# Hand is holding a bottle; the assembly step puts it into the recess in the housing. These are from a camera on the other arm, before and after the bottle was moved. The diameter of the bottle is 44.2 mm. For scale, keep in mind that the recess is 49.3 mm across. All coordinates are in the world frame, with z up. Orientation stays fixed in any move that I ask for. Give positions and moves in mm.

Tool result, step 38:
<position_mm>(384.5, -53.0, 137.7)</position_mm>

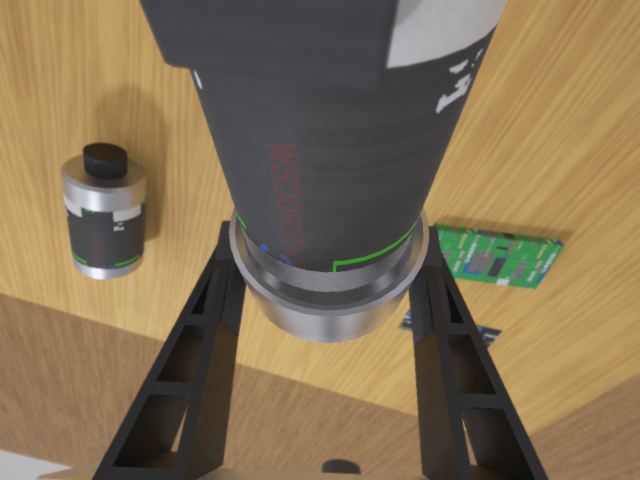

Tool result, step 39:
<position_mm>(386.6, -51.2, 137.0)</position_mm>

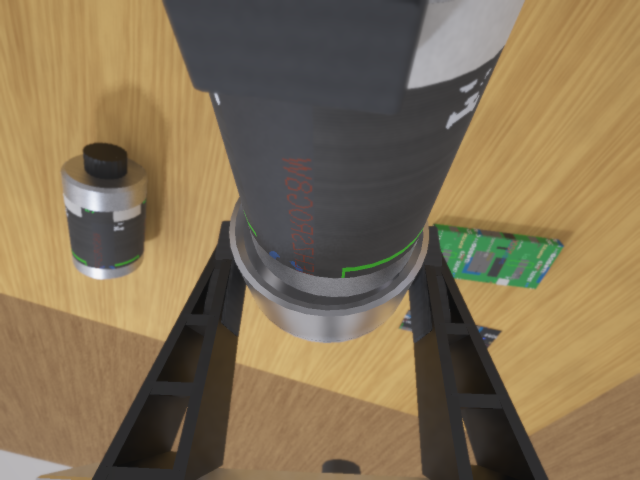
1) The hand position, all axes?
(386.6, -51.2, 137.0)
